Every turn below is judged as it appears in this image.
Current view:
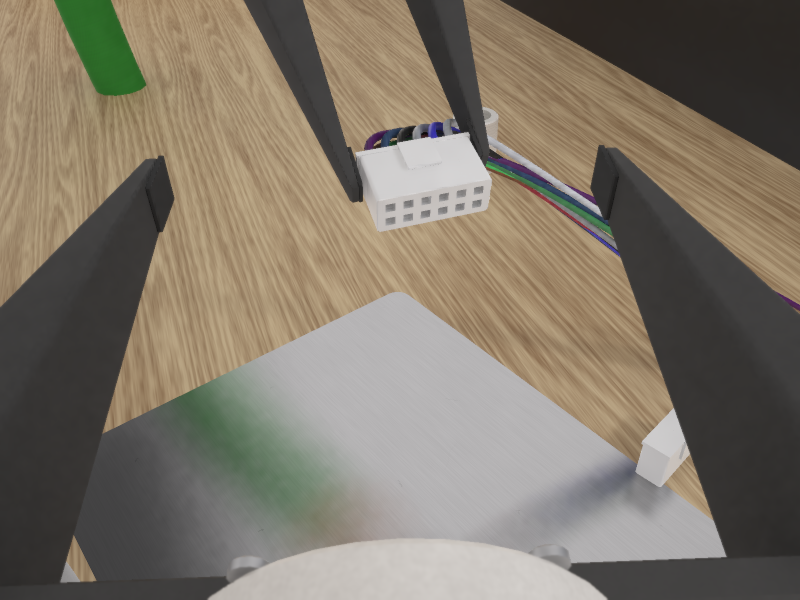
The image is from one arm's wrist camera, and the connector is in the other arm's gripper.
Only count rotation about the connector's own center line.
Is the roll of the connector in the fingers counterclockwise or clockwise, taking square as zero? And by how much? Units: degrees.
Clockwise, 4.1°
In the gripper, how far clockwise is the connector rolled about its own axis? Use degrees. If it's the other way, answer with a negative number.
+4.1
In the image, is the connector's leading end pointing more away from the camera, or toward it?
Toward
